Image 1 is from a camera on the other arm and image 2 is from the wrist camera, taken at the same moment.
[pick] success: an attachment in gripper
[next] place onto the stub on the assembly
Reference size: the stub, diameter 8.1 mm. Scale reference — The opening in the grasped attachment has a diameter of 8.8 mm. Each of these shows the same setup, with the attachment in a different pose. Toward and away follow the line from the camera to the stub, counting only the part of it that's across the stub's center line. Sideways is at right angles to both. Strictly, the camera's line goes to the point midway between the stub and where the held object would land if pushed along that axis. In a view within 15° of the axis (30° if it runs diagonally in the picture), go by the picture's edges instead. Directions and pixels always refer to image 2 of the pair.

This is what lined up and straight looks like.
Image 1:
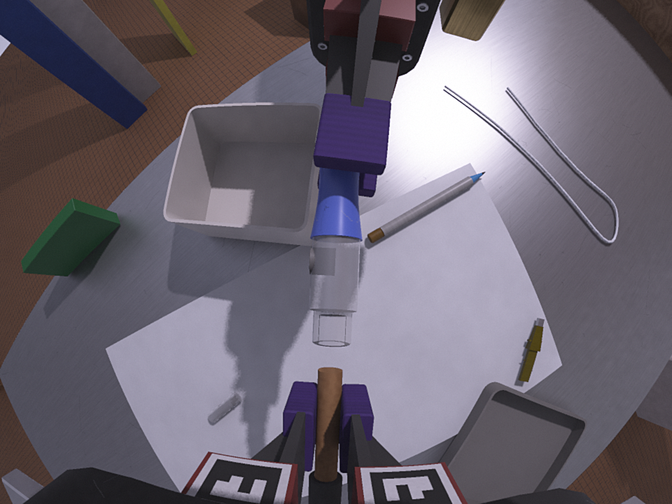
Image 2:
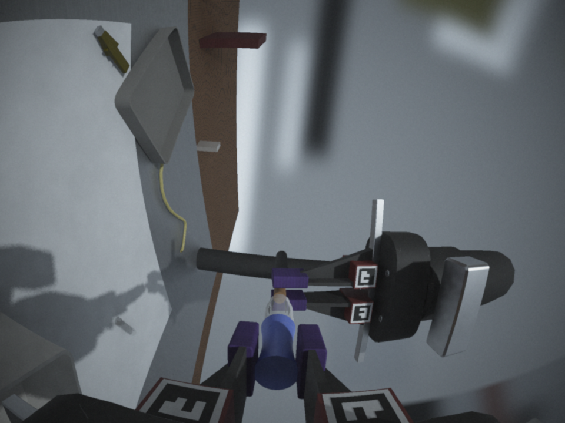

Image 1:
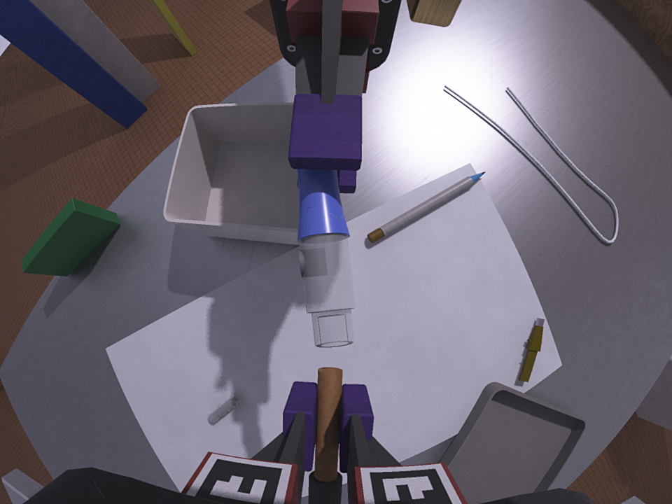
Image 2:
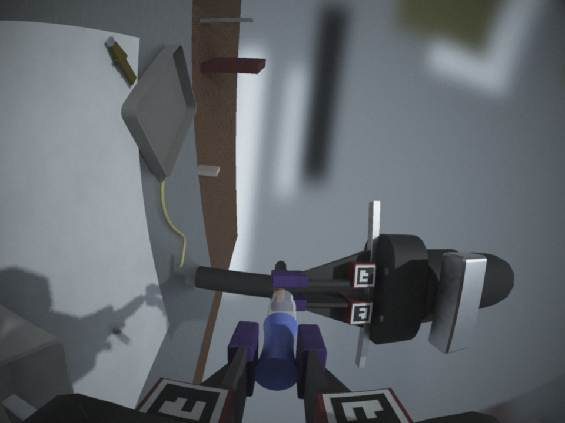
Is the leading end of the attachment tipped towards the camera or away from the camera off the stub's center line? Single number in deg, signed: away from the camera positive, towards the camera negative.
-9

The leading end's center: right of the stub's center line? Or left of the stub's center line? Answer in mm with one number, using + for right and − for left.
+2.4

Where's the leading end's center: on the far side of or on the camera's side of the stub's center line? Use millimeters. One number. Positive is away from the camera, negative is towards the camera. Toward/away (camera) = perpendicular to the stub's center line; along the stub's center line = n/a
-1.0

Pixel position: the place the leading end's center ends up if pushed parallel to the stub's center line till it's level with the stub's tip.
(282, 295)

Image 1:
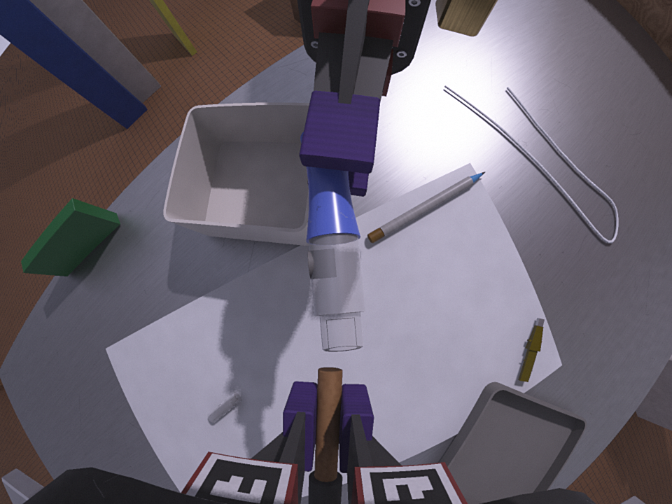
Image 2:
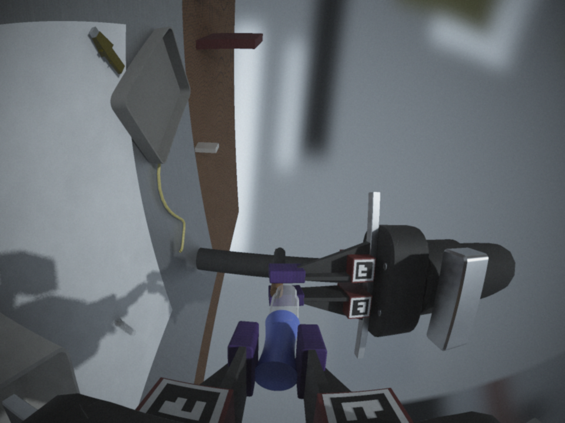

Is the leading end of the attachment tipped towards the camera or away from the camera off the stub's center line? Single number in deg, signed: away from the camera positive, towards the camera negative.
-8

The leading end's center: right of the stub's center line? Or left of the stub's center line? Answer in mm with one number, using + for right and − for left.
+6.1

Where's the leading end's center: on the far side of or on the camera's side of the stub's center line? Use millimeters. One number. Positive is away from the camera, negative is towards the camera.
-3.6

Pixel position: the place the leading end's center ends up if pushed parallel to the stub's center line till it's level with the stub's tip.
(286, 288)

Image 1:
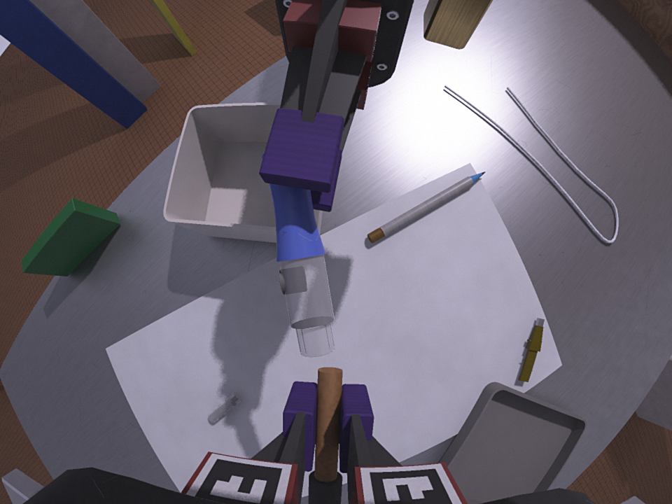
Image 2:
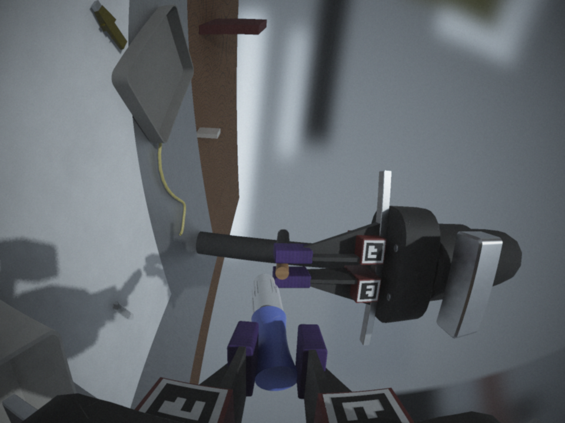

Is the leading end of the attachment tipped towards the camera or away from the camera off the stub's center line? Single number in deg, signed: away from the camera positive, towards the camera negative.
-11

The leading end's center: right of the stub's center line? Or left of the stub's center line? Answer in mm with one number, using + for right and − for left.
-10.0

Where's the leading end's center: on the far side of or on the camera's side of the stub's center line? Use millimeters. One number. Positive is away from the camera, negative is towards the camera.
+5.6

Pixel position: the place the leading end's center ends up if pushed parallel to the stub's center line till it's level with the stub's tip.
(264, 279)

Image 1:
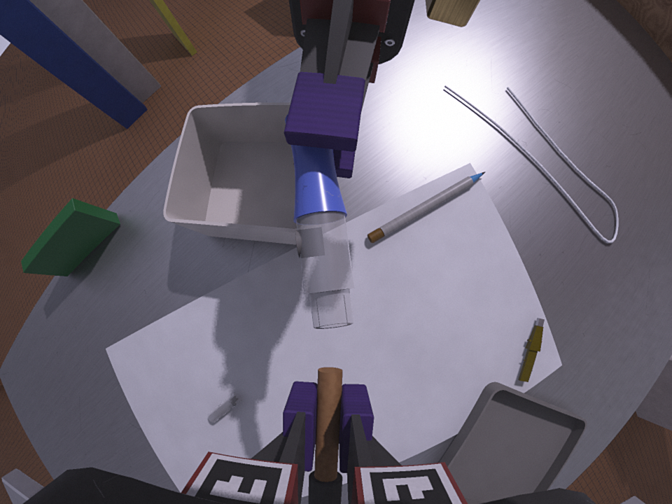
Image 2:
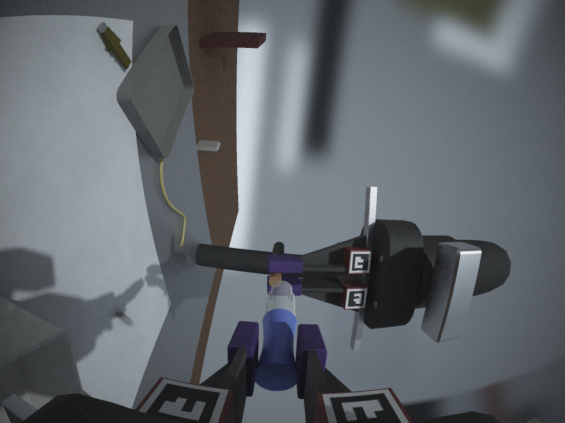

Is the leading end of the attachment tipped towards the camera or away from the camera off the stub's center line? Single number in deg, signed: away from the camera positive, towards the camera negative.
-10

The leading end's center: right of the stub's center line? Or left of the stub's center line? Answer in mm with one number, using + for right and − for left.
+4.6

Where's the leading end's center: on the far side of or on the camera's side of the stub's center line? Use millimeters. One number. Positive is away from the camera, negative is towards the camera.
-0.5

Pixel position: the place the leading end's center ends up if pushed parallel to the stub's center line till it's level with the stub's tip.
(282, 281)

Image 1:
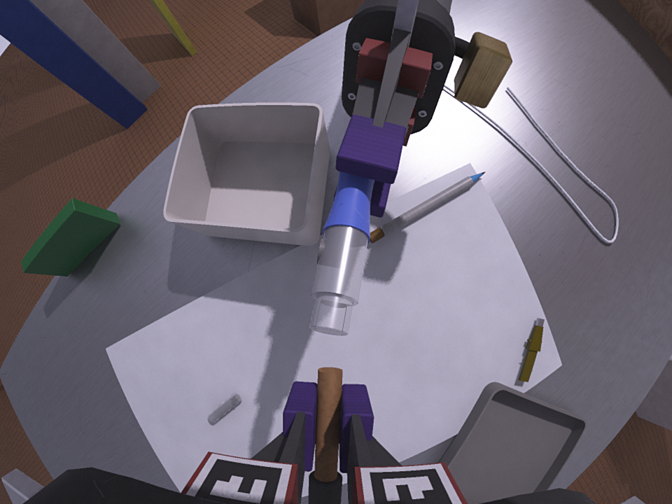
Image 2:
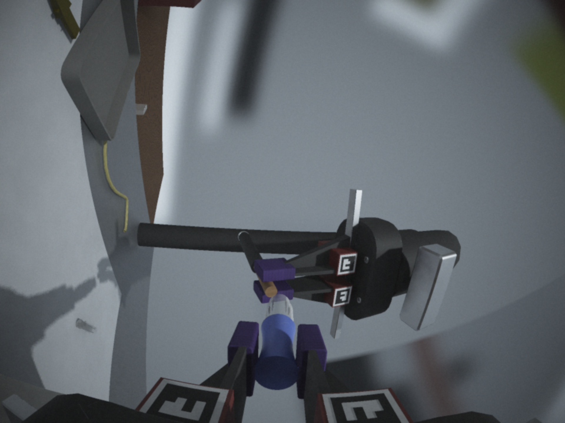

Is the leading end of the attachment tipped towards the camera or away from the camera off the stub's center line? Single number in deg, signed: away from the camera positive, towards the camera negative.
+15

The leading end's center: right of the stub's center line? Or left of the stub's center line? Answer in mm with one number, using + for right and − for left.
+1.3

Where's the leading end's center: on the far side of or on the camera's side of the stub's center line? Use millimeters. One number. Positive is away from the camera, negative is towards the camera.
+1.9

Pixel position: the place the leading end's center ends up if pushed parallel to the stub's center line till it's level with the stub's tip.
(274, 293)
